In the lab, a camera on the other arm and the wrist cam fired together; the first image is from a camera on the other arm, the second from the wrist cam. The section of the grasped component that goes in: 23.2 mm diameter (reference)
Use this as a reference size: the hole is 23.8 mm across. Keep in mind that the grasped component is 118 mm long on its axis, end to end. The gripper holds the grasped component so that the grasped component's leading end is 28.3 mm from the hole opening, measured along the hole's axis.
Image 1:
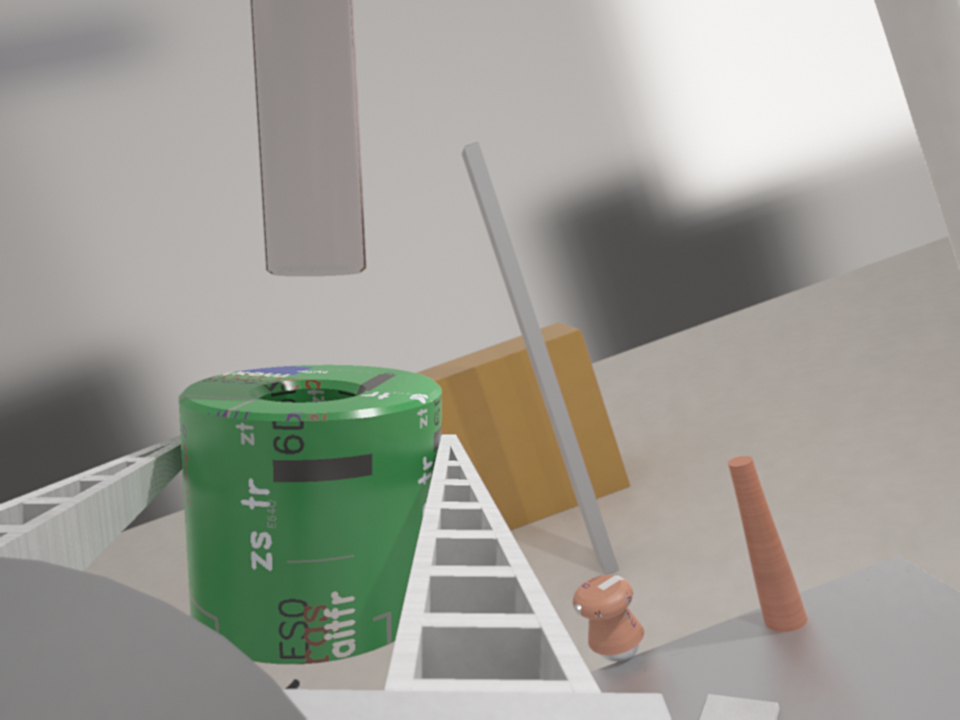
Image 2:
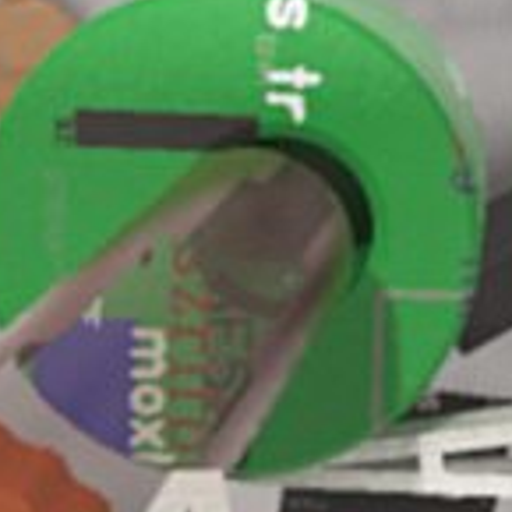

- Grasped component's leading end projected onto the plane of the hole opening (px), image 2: [278, 210]
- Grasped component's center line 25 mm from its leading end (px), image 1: [311, 165]
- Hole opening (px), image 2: [279, 231]
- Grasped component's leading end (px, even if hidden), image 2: [253, 246]
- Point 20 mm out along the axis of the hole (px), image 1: [306, 308]
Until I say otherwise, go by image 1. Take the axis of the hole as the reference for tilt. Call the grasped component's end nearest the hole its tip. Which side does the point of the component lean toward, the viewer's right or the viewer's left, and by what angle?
The viewer's right, 2°
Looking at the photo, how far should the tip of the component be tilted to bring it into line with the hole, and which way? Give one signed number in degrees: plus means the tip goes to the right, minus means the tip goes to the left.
-2°
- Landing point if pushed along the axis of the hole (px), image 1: [319, 390]
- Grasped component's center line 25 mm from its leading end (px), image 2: [206, 301]
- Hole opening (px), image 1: [308, 390]
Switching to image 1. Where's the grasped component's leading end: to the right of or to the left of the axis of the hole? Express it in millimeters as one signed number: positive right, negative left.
3
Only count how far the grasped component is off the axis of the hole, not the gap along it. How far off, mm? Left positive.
-3 mm
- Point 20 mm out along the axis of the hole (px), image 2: [262, 257]
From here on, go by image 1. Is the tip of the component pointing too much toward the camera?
Yes
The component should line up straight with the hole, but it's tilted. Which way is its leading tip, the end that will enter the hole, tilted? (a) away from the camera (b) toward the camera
b
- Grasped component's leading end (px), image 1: [317, 273]
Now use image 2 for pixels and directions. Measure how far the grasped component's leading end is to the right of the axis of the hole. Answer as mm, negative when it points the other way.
0
